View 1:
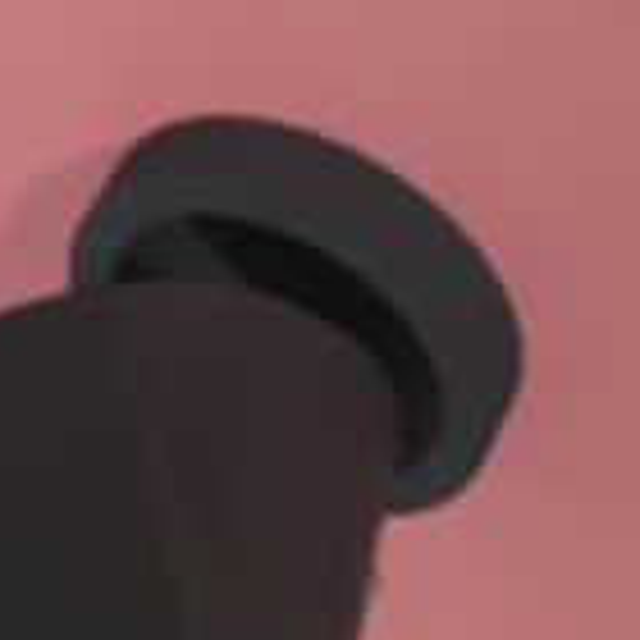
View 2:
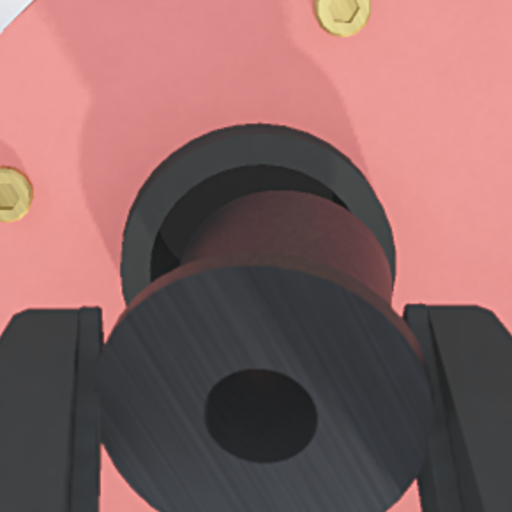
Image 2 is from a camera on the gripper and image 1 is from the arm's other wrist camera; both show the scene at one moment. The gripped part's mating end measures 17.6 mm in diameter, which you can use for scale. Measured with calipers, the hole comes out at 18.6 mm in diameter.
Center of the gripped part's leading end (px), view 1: (225, 389)
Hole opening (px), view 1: (273, 351)
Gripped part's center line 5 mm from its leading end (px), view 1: (203, 479)
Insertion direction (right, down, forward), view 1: [0.43, -0.53, 0.73]
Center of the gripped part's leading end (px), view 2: (284, 289)
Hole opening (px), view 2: (258, 271)
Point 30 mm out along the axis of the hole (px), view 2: (289, 416)
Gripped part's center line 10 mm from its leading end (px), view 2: (272, 352)
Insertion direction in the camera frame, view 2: [-0.03, -0.37, 0.93]
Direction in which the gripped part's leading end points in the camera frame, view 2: [0.14, -0.53, 0.84]
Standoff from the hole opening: 4.4 mm
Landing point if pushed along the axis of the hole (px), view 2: (279, 272)
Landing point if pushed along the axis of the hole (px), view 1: (263, 325)
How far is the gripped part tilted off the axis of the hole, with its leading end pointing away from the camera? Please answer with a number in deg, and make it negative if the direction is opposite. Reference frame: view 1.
-1
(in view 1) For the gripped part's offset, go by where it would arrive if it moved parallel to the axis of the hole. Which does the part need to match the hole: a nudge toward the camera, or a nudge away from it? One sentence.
It needs a nudge away from the camera.
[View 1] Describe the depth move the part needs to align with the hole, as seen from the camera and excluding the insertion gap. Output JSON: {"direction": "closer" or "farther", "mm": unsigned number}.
{"direction": "farther", "mm": 1.4}
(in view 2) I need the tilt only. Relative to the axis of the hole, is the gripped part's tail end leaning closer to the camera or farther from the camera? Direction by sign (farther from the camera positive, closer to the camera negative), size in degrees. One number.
8
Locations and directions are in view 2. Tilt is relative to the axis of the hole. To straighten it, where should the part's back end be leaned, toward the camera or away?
It should be leaned toward the camera.
